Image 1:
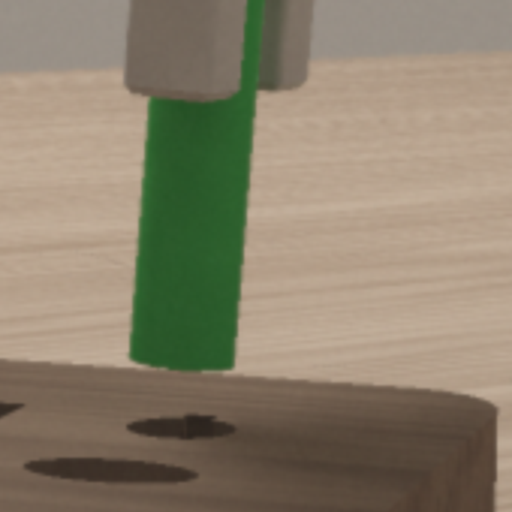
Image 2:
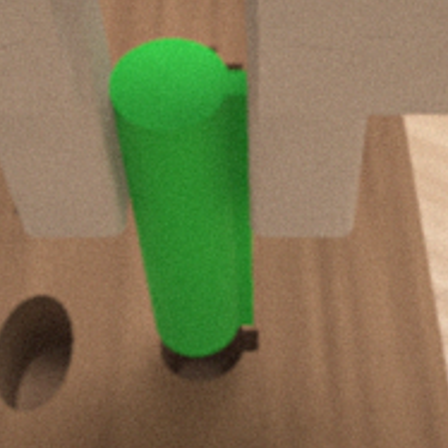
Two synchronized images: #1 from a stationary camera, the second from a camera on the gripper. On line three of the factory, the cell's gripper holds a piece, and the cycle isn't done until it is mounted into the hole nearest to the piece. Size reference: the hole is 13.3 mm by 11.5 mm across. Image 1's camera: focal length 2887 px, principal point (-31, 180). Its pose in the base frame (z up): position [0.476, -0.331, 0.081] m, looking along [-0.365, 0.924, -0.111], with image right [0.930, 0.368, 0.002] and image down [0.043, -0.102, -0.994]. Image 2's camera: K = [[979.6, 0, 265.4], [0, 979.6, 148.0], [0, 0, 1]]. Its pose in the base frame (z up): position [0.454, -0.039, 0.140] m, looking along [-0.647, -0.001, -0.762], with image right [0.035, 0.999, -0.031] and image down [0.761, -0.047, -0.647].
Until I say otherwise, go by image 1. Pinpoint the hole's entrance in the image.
(181, 428)

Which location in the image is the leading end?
(181, 362)

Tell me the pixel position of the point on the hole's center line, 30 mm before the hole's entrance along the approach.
(184, 140)

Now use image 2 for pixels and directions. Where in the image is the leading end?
(197, 316)

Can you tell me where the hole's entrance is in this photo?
(202, 342)

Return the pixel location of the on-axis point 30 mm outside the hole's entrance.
(180, 209)

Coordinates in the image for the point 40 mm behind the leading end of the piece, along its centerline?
(174, 124)

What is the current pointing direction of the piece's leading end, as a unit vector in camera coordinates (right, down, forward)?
[0.00, 0.60, 0.80]

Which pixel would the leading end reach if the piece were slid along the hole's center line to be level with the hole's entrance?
(201, 342)

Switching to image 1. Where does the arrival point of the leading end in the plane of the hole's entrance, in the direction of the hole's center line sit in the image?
(180, 428)

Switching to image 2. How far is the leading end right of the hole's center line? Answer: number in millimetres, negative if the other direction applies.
0

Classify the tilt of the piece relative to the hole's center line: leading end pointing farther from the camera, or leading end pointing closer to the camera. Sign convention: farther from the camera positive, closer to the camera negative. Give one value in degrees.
+4

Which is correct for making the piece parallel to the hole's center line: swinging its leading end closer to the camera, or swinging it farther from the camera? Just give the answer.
closer

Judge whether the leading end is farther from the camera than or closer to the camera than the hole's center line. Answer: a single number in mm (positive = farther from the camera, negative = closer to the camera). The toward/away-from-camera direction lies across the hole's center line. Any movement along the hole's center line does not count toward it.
0
